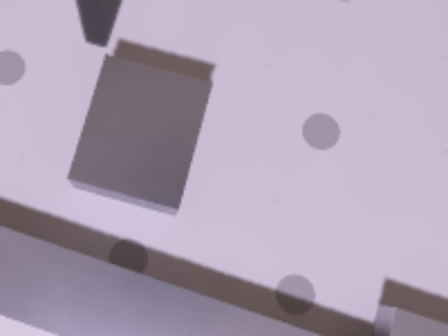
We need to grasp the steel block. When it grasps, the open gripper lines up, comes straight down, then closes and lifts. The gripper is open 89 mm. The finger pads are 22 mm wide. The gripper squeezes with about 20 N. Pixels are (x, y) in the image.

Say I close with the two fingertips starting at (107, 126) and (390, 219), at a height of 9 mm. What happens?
A finger hits the steel block on the way in.
